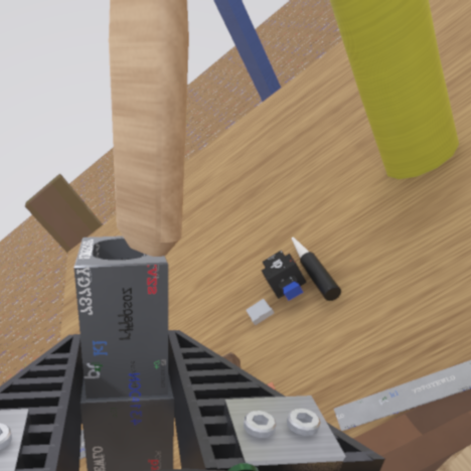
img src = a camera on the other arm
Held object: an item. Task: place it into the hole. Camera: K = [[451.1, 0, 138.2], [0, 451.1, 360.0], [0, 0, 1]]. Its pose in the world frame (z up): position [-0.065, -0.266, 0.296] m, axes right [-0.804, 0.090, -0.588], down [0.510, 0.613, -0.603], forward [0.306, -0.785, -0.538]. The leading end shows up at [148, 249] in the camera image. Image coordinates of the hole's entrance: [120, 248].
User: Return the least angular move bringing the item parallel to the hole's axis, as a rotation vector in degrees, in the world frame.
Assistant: [6, 0, 4]
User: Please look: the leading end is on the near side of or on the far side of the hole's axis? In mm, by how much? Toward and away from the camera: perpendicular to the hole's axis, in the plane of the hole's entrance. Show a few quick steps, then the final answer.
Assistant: Leading end at [148, 249], hole at [120, 248]
Gap along the axis ≈ 4.8 mm
Pushed straight in, it lands at [148, 271]
Its miss has a component of 23.9 px to the near side
Scale that way ≈ 1.07 px/mm
Offset = 23.9 / 1.07 = 22.3 mm
So: 22.3 mm to the near side
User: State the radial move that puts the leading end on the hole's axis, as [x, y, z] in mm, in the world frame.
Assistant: [6.5, -22.3, -0.6]
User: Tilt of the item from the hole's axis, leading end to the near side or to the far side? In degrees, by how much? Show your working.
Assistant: Leading end at [148, 249]
30 mm back along its center line: [147, 84]
If it were straight, that would be at [145, 85]
The difference has a component of 2.0 px to the near side
At about 0.52 px/mm, that's 2.0 / 0.52 = 3.8 mm
Its rear end leans asin(3.8 / 30) = 7° that way, so its leading end points to the far side
So: 7° to the far side
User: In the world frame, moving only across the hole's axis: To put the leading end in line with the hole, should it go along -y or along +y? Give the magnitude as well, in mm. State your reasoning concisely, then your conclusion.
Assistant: Move right ≈ -6.5 mm, along [-0.82, 0.07, -0.57]
Move to the far side ≈ 22.3 mm, along [0.05, -0.98, -0.19]
y: -6.5 × 0.07 + 22.3 × -0.98 = -22.3 mm
So: 22.3 mm -y
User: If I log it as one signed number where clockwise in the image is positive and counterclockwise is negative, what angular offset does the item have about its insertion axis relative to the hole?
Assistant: -38°
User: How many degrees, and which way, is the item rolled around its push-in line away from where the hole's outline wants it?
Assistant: 38° counterclockwise.
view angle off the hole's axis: 77°
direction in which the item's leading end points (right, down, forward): [0.02, 0.82, 0.57]
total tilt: 7°
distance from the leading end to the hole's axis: 23.3 mm
